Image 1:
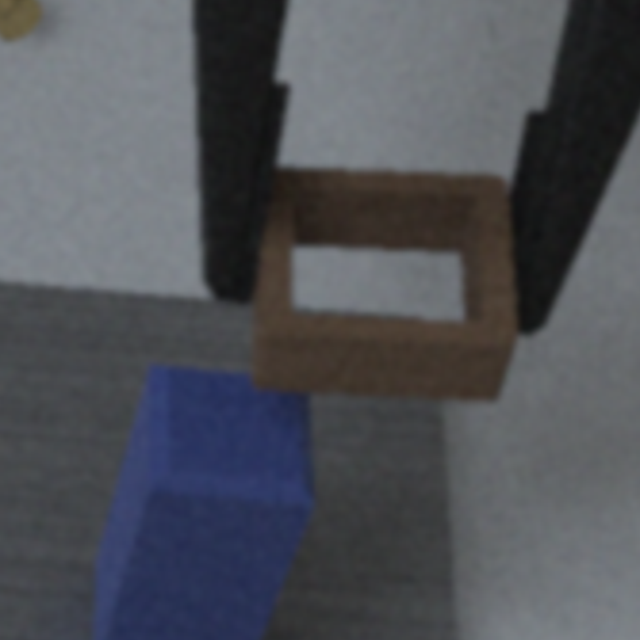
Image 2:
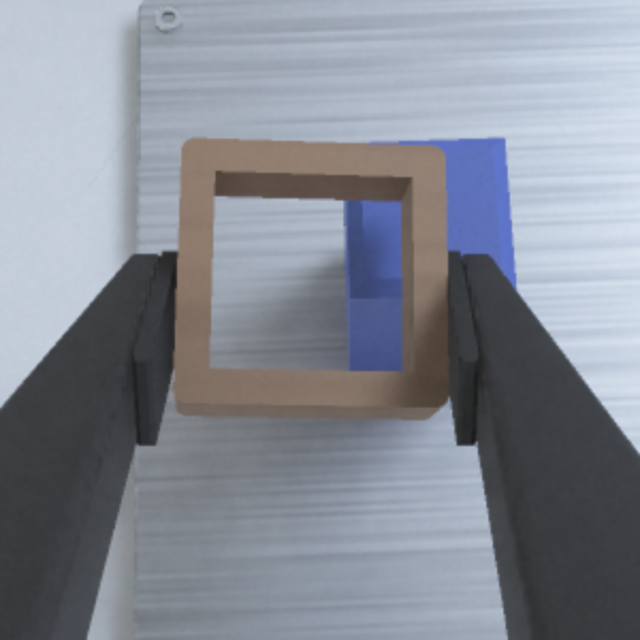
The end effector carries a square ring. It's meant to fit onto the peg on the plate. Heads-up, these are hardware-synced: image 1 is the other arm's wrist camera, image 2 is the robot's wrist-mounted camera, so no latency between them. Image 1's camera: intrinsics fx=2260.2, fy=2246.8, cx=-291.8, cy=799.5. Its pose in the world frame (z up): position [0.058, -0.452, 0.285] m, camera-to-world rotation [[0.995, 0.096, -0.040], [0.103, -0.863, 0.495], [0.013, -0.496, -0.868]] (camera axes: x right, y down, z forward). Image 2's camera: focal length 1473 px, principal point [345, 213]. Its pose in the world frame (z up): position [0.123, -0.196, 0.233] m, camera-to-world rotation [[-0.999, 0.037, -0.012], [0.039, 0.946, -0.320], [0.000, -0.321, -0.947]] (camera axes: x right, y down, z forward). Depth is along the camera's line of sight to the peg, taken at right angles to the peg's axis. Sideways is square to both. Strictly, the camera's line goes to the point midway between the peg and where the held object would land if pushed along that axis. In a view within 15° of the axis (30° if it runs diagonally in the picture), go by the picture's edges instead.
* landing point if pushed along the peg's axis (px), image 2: [309, 311]
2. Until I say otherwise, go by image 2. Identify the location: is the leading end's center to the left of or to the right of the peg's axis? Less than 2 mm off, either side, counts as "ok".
left
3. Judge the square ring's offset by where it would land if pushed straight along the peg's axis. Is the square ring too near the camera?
Yes
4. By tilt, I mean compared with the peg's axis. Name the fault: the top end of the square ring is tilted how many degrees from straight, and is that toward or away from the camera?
2 degrees toward the camera
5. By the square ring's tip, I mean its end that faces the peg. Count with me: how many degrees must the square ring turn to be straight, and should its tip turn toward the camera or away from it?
2 degrees, toward the camera.
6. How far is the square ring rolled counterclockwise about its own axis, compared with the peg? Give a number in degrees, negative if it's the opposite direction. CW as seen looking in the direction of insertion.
-2
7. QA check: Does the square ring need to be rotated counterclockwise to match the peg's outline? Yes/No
Yes
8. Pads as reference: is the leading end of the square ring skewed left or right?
left
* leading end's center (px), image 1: [372, 311]
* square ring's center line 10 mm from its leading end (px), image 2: [313, 270]
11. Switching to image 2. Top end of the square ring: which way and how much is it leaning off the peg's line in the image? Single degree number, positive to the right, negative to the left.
6°
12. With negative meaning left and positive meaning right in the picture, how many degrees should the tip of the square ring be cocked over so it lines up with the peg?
6°
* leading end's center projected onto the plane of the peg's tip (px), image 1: [353, 360]
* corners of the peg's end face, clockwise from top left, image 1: [167, 367], [299, 378], [302, 481], [167, 469]
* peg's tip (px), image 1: [234, 423]
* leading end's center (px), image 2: [307, 290]
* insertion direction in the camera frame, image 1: [-0.01, 0.50, 0.87]
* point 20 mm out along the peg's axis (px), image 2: [439, 156]
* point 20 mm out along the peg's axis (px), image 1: [269, 319]
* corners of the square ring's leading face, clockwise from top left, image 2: [182, 164], [432, 172], [435, 420], [173, 416]
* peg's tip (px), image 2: [429, 211]
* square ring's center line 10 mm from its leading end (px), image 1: [386, 253]
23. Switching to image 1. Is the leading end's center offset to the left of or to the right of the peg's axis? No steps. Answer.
right
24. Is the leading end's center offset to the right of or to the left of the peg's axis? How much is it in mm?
right, 11.7 mm
